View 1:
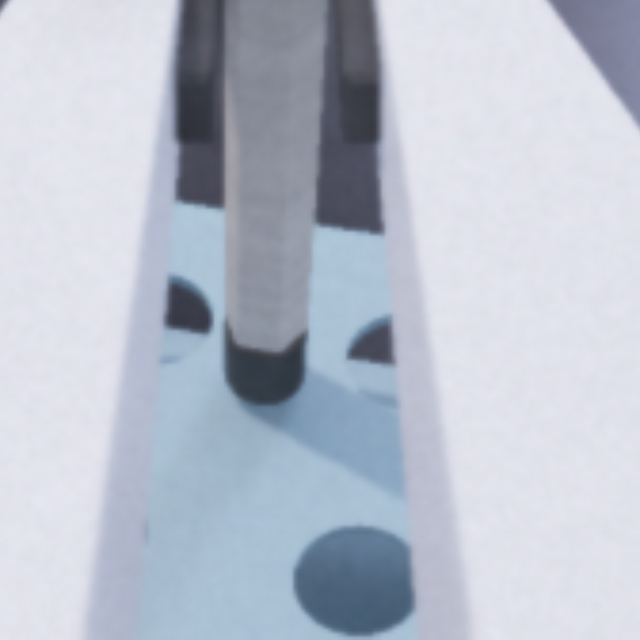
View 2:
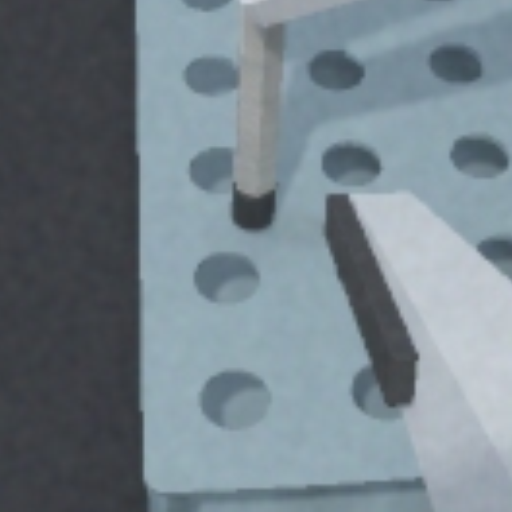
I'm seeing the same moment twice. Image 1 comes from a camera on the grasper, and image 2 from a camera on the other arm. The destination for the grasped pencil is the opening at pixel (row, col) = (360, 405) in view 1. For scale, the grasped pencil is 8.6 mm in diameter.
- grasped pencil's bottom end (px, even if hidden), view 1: [264, 376]
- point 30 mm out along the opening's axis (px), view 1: [421, 191]
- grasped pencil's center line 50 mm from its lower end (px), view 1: [273, 74]
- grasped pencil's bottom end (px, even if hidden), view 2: [252, 218]
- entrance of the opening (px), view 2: [219, 170]
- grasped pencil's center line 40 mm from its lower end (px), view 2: [260, 75]
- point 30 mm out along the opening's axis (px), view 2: [219, 68]
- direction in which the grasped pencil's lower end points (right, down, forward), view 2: [0.04, 0.77, 0.63]
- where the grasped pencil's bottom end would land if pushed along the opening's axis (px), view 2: [252, 221]
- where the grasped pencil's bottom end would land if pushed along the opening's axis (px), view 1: [264, 382]

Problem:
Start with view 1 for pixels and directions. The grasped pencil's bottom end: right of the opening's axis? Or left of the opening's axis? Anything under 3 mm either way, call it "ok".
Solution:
left

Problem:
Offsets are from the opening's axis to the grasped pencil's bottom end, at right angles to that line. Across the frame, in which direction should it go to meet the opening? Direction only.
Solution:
right

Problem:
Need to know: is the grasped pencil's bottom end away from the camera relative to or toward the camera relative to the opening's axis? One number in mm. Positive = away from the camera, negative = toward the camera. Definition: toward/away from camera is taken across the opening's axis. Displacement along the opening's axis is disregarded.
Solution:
-3.6

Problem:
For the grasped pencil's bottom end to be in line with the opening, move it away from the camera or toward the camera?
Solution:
away

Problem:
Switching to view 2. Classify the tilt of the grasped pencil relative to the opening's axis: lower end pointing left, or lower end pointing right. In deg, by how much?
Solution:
left, 1 degree
